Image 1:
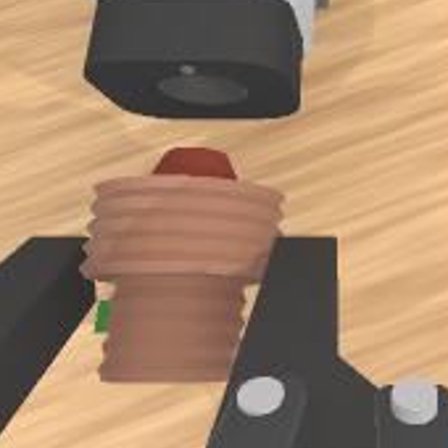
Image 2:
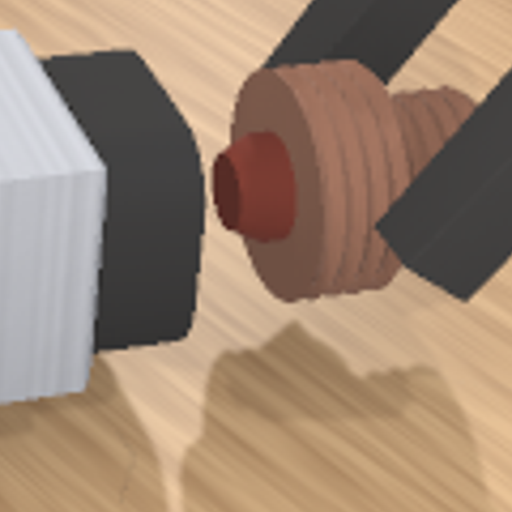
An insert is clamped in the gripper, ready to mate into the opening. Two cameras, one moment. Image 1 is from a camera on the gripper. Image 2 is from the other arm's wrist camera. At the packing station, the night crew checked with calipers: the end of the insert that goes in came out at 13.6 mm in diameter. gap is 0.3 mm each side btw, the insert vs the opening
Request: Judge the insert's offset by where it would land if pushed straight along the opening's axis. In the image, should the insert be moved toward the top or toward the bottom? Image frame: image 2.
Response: Top

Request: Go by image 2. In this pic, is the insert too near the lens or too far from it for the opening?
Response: Too far

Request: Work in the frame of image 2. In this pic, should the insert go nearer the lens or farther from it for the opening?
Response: Nearer
